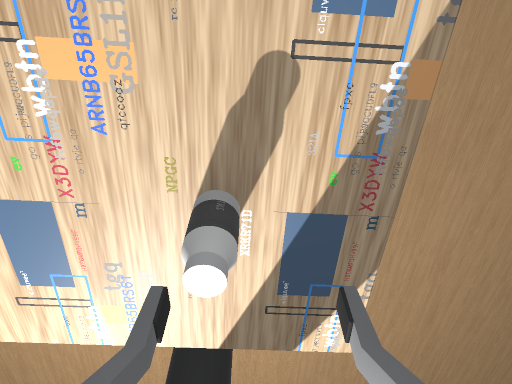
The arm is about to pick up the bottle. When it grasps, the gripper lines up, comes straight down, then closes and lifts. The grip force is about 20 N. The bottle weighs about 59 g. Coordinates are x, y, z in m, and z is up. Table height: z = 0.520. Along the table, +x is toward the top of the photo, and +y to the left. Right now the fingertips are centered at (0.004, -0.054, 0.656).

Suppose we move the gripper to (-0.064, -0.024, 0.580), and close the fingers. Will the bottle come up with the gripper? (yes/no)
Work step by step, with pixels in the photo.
Open fingertips: (162, 283) and (262, 283)
Their height above the table: 0.060 m
Way in: clear.
The fingers overlap it by 0.002 m from their tips.
They meet a corner or a slope.
That's too steep for friction to hold.
Answer: no
